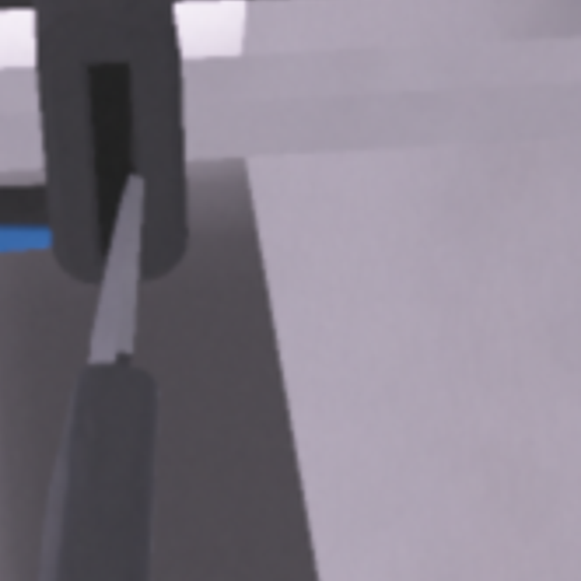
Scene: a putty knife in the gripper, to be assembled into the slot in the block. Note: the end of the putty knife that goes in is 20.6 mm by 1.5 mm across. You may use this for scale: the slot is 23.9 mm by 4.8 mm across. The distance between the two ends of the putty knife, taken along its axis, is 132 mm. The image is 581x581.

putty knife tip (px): (119,225)
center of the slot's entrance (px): (115,165)
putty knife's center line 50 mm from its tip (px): (100,476)
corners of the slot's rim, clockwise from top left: (88,67), (130,64), (140,257), (101,259)
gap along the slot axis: 9.6 mm
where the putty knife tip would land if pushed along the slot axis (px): (116,186)
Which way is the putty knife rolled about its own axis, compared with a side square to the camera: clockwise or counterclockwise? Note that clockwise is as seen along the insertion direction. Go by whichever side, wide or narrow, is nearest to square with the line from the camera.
clockwise
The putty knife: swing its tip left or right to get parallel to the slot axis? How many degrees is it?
left, 5°
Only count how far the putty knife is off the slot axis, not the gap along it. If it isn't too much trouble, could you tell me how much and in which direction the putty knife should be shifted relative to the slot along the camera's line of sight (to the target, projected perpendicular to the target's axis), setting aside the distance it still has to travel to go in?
2.6 mm toward the camera
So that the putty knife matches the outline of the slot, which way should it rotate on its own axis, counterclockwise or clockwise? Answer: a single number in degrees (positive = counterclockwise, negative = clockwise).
16
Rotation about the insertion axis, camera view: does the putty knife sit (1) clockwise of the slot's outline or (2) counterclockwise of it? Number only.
1
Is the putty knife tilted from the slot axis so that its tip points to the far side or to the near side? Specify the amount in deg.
0°
